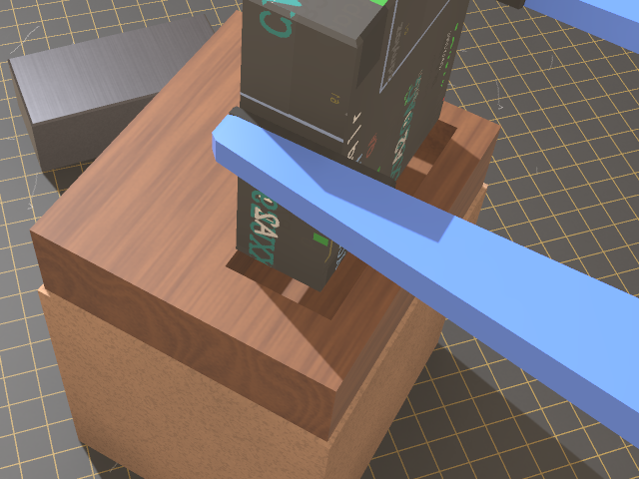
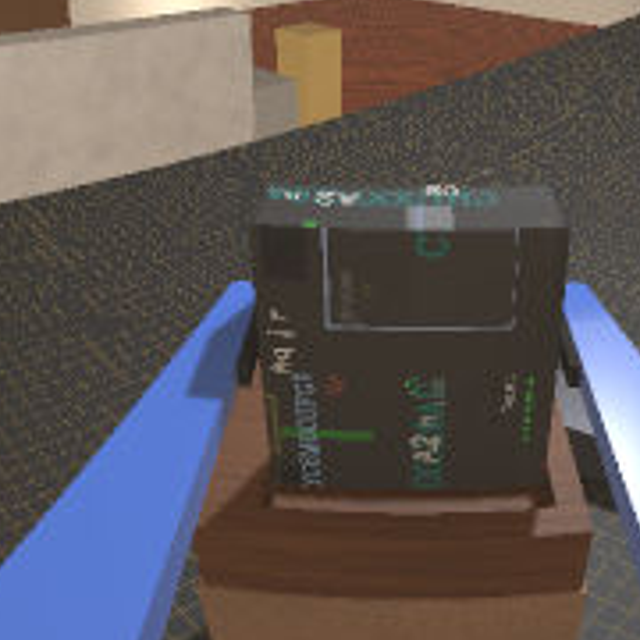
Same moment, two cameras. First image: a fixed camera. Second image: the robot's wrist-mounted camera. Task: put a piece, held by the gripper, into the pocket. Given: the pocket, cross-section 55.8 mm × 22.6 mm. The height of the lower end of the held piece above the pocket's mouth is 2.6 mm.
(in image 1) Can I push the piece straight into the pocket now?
Yes. It's lined up and straight, so guide it straight in.

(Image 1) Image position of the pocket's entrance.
[348, 192]

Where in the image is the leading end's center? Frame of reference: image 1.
[343, 181]

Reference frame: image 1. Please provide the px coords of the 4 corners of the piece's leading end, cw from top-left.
[364, 88], [434, 120], [318, 290], [240, 250]

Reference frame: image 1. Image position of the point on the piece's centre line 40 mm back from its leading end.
[367, 28]

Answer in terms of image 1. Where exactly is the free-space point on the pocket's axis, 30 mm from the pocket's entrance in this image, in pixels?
[364, 84]

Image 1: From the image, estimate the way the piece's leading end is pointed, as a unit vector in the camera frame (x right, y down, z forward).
[-0.08, 0.59, 0.80]

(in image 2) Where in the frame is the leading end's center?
[408, 462]

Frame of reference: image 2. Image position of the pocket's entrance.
[408, 474]

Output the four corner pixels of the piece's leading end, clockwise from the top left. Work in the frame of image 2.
[288, 431], [528, 432], [539, 485], [277, 483]

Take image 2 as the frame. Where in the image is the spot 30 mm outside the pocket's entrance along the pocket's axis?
[408, 365]

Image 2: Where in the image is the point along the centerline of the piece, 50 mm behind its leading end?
[409, 261]

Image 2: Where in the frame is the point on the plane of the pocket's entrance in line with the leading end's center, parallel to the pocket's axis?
[408, 470]

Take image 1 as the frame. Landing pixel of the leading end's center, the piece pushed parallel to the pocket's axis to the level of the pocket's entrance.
[342, 189]
